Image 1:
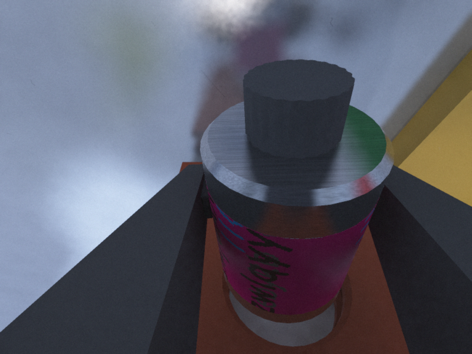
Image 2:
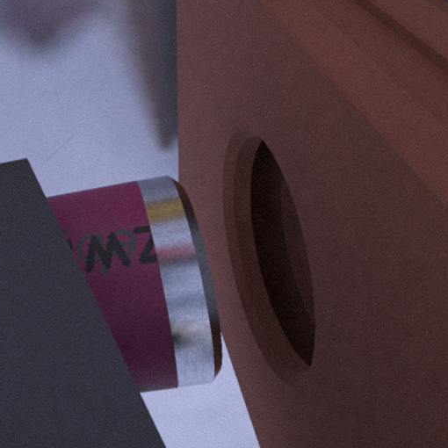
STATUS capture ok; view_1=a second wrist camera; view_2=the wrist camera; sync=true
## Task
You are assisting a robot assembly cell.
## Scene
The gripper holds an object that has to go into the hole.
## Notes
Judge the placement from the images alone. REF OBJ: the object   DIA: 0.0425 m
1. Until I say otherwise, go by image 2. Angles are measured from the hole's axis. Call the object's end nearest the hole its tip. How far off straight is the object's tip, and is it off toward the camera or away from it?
2.0°, toward the camera
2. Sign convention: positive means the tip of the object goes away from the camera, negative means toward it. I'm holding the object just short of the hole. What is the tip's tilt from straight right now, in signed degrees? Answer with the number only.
-2.0
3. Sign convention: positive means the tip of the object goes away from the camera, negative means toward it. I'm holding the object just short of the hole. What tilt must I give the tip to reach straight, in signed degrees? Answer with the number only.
2.0
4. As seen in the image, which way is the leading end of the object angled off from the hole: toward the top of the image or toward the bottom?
top
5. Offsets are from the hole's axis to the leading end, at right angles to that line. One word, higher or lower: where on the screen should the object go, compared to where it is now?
higher
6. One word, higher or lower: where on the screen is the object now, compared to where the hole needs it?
lower
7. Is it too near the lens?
No
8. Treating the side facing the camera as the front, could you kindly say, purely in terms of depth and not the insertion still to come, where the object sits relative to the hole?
Behind it
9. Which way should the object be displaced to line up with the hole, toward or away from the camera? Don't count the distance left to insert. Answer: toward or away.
toward
